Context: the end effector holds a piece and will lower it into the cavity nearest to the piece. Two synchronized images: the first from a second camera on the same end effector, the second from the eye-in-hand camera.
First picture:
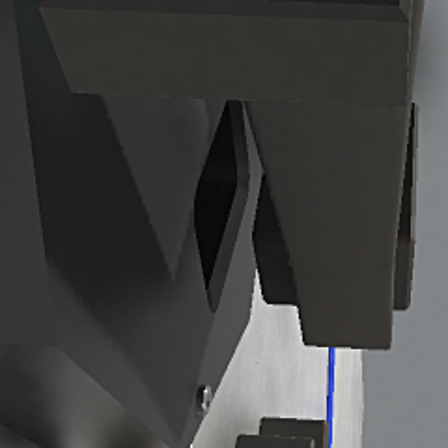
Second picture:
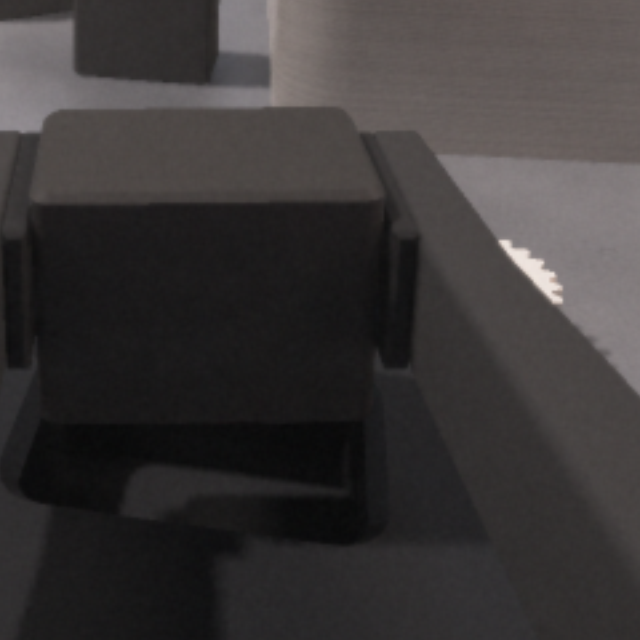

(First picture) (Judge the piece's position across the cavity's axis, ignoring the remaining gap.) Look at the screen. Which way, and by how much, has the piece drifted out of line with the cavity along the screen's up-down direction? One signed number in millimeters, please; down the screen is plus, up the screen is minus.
+0.7 mm
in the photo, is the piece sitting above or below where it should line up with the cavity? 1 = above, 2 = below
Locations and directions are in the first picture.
2
